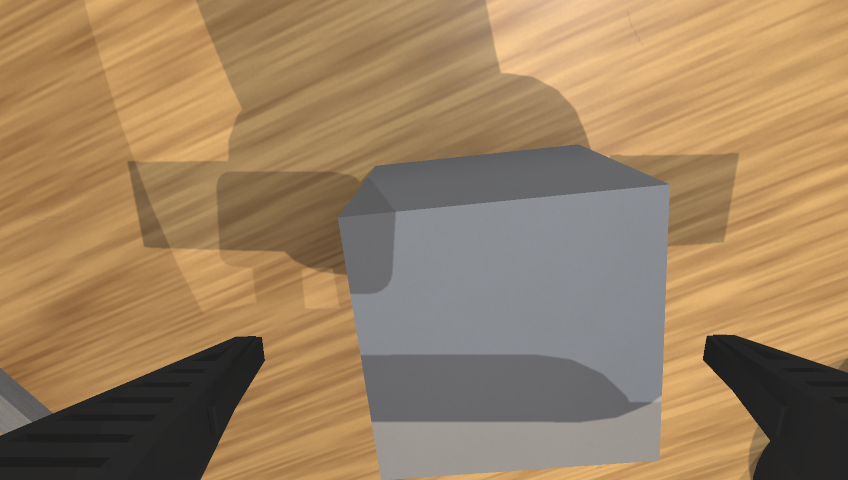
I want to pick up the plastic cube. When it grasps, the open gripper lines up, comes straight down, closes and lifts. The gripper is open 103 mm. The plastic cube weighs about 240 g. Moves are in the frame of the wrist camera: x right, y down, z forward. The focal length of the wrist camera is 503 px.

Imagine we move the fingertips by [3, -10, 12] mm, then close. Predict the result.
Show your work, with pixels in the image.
Open fingertips: [290, 301] and [689, 299]
Their height above the table: 40 mm
Way in: clear.
The fingers overlap it by 24 mm from their tips.
Width at the pads: 64 mm
Once gripped, the pads press on it about 5° from head-on.
Weight: about 240 g
Center of mass: [493, 288], 0 mm horizontally from the middle of where it's gripped
The pads can hold that.
Answer: It's held firmly, and lifts cleanly.

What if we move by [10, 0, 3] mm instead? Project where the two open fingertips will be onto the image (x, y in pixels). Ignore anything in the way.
[310, 347] and [738, 345]
